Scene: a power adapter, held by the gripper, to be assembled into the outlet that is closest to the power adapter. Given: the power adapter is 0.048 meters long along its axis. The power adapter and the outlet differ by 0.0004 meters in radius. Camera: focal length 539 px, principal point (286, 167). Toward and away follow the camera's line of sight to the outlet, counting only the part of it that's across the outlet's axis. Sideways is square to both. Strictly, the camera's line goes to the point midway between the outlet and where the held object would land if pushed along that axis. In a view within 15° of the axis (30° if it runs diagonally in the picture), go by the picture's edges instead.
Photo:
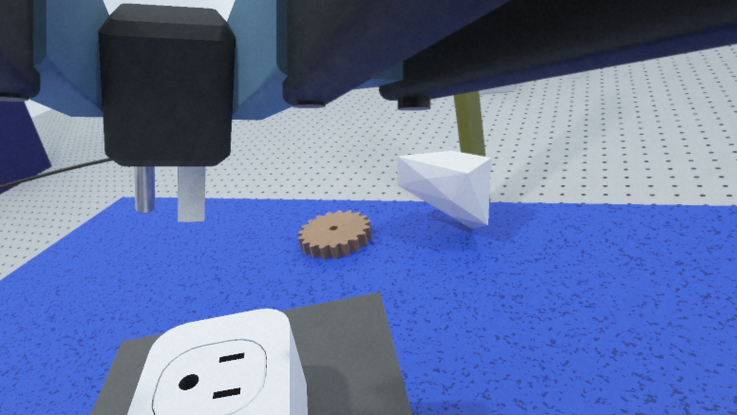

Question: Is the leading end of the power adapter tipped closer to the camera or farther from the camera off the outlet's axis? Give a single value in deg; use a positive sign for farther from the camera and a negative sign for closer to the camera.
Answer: +8

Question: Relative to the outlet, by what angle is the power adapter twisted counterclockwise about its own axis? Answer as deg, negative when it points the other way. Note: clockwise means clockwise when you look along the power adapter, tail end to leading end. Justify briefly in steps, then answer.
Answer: Across its leading end, its midline runs from (135, 210) to (202, 208)
Matched to the outlet, that would run from (136, 207) to (202, 211)
So it's rolled about 11° counterclockwise
Answer: +11

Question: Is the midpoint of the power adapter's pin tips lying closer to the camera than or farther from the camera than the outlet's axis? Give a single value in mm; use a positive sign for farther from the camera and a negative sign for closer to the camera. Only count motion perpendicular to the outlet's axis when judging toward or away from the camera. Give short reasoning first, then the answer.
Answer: Leading end at (169, 209), outlet at (210, 378)
Gap along the axis ≈ 44.3 mm
Pushed straight in, it lands at (217, 347)
Its miss has a component of 24.9 px farther from the camera
Scale that way ≈ 2.35 px/mm
Offset = 24.9 / 2.35 = 10.6 mm
Answer: +10.6

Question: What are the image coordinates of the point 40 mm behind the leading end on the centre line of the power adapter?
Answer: (169, 49)

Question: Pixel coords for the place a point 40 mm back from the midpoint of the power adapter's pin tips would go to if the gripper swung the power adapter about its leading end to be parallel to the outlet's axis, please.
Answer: (114, 53)
